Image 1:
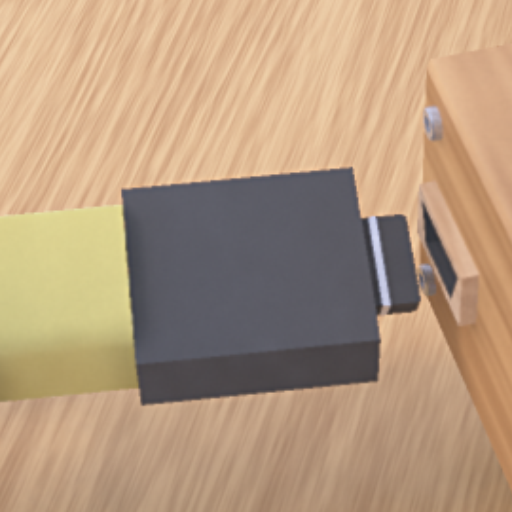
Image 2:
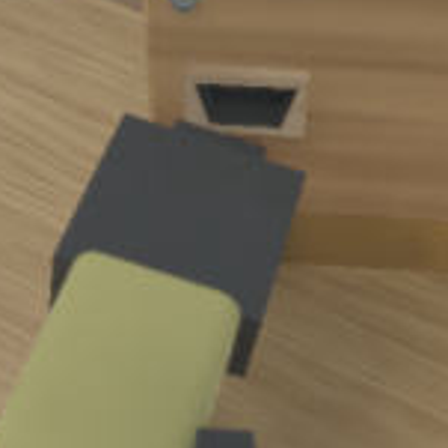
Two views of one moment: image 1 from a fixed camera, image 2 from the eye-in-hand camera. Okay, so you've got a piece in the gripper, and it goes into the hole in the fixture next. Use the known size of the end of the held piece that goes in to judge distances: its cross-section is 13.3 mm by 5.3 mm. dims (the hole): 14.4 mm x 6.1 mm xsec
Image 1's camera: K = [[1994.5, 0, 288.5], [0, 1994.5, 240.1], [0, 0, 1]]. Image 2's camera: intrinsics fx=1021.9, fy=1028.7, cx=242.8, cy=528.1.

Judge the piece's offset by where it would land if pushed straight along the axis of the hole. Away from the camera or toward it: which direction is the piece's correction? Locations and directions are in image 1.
Toward the camera.

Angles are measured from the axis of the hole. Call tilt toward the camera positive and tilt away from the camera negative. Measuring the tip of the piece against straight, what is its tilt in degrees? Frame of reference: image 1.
+6°

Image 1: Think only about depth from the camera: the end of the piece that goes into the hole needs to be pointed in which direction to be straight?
Away from the camera

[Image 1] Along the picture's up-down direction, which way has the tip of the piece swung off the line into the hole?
Downward

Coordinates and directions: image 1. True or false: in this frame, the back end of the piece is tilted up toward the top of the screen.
True

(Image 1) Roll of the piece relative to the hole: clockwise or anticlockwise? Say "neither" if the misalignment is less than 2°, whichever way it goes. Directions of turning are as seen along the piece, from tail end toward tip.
Clockwise
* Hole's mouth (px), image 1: [438, 254]
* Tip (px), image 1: [412, 268]
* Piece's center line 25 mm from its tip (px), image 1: [216, 287]
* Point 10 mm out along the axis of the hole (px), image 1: [361, 270]
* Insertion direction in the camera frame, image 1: [0.97, -0.20, 0.17]
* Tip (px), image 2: [219, 148]
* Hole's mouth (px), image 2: [245, 106]
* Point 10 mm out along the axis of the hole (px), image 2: [240, 149]
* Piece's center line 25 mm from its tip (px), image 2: [174, 262]
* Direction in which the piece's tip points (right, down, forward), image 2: [0.22, -0.79, 0.57]
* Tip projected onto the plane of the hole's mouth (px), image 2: [220, 139]
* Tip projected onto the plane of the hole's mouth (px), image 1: [428, 264]

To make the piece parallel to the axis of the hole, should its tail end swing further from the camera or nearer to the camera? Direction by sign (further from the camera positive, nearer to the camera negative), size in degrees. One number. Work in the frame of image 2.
-1

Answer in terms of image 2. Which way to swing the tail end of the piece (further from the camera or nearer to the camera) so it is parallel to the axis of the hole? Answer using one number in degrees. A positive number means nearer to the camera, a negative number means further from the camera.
+1
